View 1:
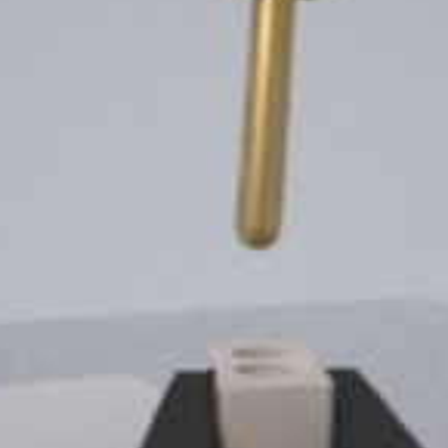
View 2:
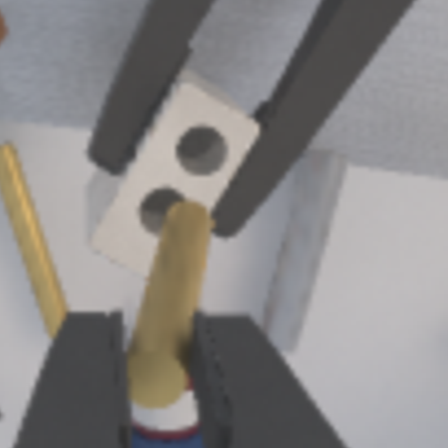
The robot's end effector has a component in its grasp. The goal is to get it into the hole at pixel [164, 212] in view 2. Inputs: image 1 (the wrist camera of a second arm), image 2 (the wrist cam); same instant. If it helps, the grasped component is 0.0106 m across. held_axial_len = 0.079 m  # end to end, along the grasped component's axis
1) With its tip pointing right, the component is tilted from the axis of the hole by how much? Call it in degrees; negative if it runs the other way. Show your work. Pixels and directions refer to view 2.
Tip at (190,216)
50 mm back along its center line: (169,306)
If it were straight, that would be at (216,283)
The difference has a component of 45.9 px left
At about 5.49 px/mm, that's 45.9 / 5.49 = 8.4 mm
Its rear end leans asin(8.4 / 50) = 10° that way, so its tip points right
Answer: +10
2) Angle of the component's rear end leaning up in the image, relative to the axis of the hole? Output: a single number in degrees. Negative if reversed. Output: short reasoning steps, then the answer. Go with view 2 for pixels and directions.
Tip at (190,216)
50 mm back along its center line: (169,306)
If it were straight, that would be at (216,283)
The difference has a component of 24.2 px down in the image
At about 5.24 px/mm, that's 24.2 / 5.24 = 4.6 mm
Its rear end leans asin(4.6 / 50) = 5° that way, so its tip points up in the image
Answer: -5
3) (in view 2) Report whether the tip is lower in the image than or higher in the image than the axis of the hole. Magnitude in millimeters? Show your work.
Tip at (190,216), hole at (164,212)
Gap along the axis ≈ 24.8 mm
Pushed straight in, it lands at (180,191)
Its miss has a component of 20.7 px up in the image
Scale that way ≈ 3.93 px/mm
Offset = 20.7 / 3.93 = 5.3 mm
Answer: higher, 5.3 mm
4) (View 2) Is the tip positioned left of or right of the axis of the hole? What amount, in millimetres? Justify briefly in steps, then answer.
Tip at (190,216), hole at (164,212)
Gap along the axis ≈ 24.8 mm
Pushed straight in, it lands at (180,191)
Its miss has a component of 15.6 px right
Scale that way ≈ 4.02 px/mm
Offset = 15.6 / 4.02 = 3.9 mm
Answer: right, 3.9 mm
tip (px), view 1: (256,250)
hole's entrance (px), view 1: (258,352)
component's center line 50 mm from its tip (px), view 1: (271,42)
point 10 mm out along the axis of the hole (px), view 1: (257,311)
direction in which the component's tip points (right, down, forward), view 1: [-0.08, 1.00, 0.03]
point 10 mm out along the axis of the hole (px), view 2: (167,222)
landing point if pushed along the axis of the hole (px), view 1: (257,358)
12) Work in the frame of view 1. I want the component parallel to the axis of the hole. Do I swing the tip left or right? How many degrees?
right, 5°
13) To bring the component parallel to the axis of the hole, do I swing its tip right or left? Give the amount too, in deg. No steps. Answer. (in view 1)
right, 5°
